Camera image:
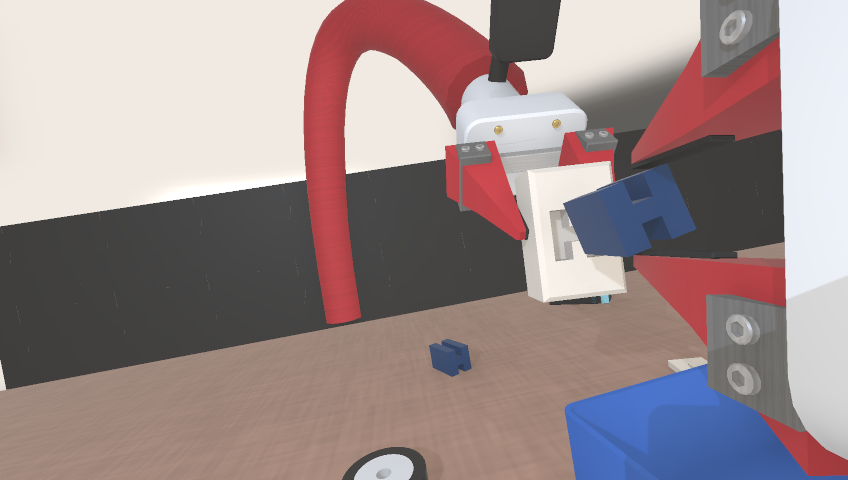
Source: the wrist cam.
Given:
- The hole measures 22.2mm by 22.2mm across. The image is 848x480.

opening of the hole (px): [577, 233]
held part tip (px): [599, 217]
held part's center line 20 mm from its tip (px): [625, 213]
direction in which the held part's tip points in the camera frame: [0.06, 0.01, 1.00]
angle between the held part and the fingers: 4.0°
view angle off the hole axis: 24.5°
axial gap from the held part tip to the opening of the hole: 15.8 mm
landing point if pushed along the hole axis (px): [581, 220]

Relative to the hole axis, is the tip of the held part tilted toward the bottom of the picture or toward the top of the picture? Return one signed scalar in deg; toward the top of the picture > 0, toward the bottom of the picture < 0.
0.1

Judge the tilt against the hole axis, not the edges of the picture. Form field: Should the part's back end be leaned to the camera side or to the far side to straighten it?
The back end should be leaned 4.5° to the far side.

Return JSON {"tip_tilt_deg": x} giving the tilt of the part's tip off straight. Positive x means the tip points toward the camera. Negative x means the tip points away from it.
{"tip_tilt_deg": -4.5}

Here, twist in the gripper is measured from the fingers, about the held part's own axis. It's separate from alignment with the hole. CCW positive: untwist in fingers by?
-22.2°

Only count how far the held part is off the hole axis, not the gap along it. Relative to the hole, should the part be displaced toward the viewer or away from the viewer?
Toward the viewer

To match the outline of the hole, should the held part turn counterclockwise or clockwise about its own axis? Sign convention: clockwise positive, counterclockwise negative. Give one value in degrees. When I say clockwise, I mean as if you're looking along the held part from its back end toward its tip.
16.3

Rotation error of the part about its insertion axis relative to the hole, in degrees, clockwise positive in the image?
-16.3

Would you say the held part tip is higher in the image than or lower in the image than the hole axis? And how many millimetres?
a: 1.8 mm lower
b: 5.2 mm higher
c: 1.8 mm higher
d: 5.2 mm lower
b

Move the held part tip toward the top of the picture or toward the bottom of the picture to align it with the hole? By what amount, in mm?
5.2 mm down
